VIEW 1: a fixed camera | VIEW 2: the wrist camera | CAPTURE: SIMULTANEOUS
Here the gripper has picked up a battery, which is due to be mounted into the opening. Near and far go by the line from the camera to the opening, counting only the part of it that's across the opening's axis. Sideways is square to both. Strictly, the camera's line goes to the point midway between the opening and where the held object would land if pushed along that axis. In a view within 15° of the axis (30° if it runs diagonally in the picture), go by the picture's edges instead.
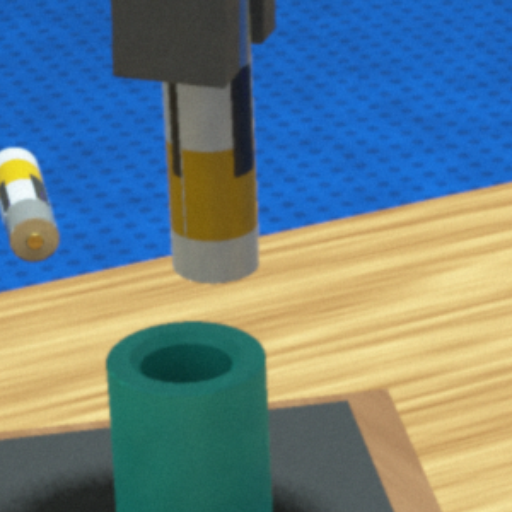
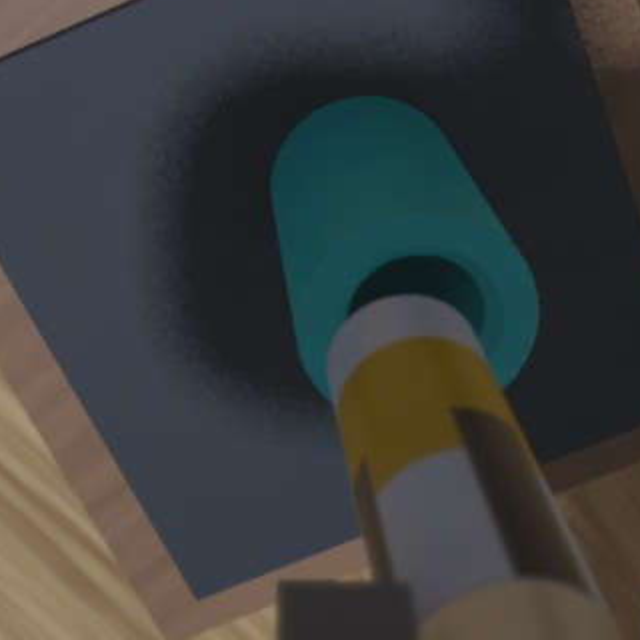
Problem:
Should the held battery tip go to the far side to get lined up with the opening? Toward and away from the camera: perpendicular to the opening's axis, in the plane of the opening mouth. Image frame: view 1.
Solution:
no

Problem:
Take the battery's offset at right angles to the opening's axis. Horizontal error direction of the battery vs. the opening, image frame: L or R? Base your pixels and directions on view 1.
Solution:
R

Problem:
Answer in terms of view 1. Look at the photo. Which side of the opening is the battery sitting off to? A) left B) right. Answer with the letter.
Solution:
B

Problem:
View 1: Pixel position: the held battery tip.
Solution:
x=216, y=266

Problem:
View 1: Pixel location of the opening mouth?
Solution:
x=185, y=356

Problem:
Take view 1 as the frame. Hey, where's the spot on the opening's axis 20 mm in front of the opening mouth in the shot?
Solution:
x=179, y=247

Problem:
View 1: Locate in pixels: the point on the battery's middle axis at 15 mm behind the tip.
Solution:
x=212, y=182

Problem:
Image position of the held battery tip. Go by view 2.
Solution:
x=402, y=361

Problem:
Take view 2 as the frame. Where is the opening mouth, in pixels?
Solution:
x=418, y=325

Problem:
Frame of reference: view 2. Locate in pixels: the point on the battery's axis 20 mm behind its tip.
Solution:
x=449, y=498

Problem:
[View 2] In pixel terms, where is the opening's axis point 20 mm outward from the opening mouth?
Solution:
x=461, y=434

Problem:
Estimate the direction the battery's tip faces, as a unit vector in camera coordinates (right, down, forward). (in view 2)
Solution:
[-0.07, -0.35, 0.93]

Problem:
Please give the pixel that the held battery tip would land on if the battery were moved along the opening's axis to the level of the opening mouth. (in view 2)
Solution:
x=377, y=288

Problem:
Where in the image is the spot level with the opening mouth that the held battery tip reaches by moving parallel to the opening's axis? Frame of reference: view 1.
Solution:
x=220, y=345
